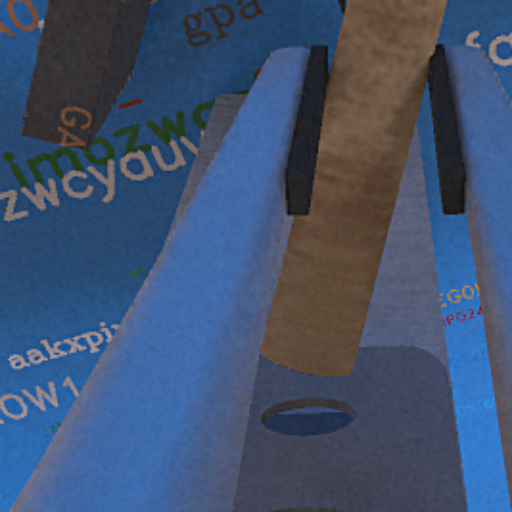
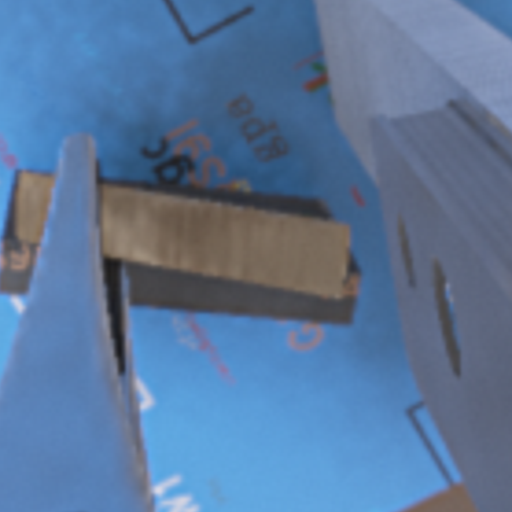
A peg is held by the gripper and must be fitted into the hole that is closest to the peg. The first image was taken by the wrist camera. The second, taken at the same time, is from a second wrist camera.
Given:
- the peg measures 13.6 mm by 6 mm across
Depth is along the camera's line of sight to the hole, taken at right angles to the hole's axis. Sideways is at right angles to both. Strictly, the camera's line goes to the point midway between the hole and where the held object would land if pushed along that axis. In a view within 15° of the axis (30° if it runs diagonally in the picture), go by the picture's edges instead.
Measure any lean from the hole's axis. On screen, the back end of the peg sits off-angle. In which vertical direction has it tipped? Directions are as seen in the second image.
Up
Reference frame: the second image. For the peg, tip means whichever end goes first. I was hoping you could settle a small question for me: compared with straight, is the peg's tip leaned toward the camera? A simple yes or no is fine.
Yes
